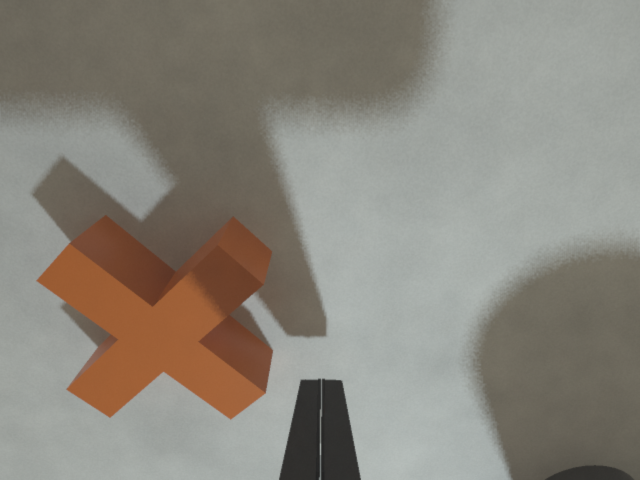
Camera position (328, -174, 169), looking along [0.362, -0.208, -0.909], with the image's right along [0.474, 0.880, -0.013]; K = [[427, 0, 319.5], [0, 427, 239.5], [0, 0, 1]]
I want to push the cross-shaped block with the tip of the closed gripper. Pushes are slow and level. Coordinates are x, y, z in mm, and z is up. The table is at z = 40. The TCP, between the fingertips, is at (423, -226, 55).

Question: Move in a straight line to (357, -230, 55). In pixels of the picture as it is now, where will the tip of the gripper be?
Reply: (203, 239)

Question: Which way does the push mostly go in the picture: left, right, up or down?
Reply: up

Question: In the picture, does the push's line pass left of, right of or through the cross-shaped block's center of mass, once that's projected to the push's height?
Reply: Right of it

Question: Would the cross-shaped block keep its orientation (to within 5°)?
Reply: No

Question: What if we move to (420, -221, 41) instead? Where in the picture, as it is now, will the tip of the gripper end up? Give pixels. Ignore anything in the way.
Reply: (329, 348)
